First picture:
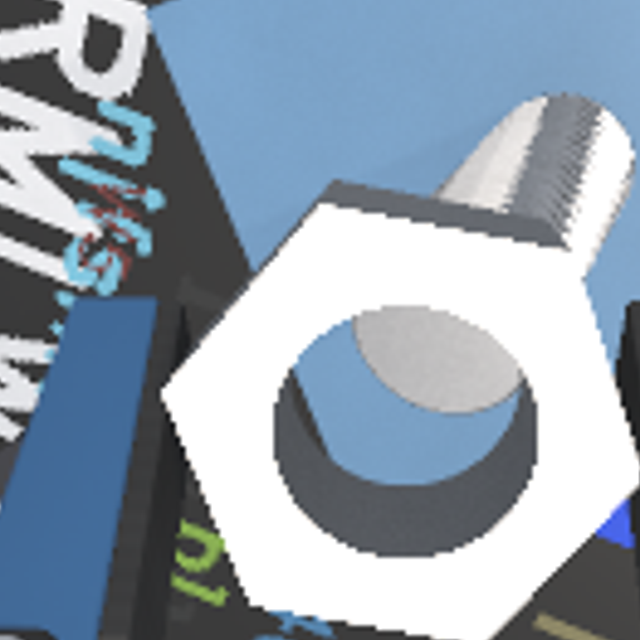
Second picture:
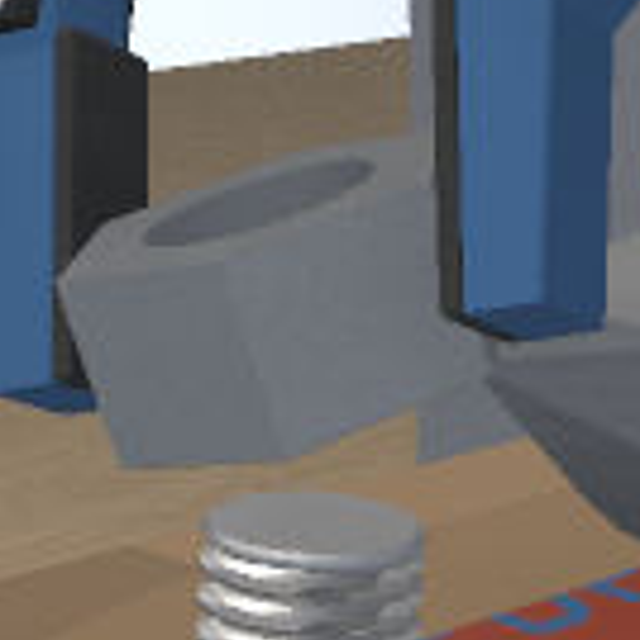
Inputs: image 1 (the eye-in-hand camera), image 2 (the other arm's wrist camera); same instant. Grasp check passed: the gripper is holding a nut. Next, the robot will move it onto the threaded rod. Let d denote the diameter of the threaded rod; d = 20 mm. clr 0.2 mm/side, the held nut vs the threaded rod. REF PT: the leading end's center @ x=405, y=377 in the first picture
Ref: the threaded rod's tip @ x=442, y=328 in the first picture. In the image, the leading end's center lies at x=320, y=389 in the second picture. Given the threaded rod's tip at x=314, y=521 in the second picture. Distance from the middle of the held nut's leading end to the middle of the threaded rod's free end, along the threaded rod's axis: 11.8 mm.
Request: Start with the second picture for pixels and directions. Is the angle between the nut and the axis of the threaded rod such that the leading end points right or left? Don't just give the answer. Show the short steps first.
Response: Leading end at x=320, y=389
10 mm back along its center line: x=284, y=280
If it were straight, that would be at x=327, y=274
The difference has a component of 42.2 px left
At about 11.98 px/mm, that's 42.2 / 11.98 = 3.5 mm
Its back end leans asin(3.5 / 10) = 20° that way, so its leading end points right
Final answer: Right

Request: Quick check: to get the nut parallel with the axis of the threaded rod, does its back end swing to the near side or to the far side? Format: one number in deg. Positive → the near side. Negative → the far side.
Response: -1
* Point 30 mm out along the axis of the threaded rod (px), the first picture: x=332, y=478
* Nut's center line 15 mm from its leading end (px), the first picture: x=405, y=428
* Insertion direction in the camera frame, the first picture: [0.30, -0.43, 0.85]
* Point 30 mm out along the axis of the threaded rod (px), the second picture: x=333, y=178
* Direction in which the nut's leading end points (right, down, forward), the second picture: [0.30, 0.93, 0.23]
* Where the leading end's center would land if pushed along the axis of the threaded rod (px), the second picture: x=313, y=522
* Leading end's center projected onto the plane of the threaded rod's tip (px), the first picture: x=442, y=326

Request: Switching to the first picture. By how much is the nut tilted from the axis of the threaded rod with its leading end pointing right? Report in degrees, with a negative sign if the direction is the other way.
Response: -17

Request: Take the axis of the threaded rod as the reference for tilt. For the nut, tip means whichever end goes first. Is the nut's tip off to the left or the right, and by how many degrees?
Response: The left, 17°
